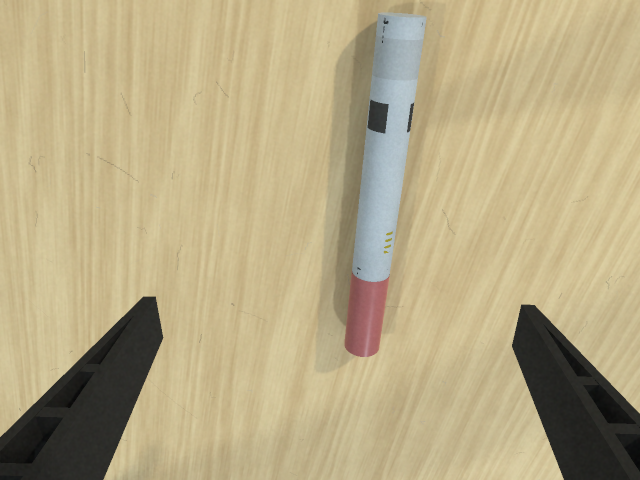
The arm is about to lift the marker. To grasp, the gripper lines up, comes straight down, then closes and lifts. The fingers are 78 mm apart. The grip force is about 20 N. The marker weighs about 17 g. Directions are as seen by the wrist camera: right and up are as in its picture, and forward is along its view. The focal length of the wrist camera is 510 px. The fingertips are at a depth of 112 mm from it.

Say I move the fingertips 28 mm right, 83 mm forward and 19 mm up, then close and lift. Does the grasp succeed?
No
